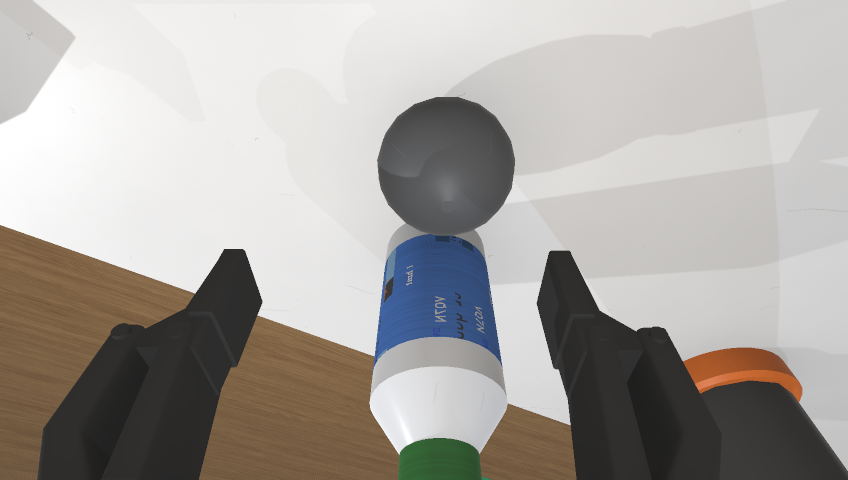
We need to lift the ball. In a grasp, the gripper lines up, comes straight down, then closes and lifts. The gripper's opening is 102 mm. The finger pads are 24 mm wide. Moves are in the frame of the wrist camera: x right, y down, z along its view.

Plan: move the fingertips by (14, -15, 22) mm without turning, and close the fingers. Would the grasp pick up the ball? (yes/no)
no

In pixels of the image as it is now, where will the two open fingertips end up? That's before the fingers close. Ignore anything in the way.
(311, 234) and (562, 235)

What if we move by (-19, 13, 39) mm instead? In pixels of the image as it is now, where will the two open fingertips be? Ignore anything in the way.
(247, 297) and (476, 299)

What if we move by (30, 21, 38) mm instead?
(355, 315) and (585, 317)

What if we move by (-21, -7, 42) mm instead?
(245, 253) and (471, 254)
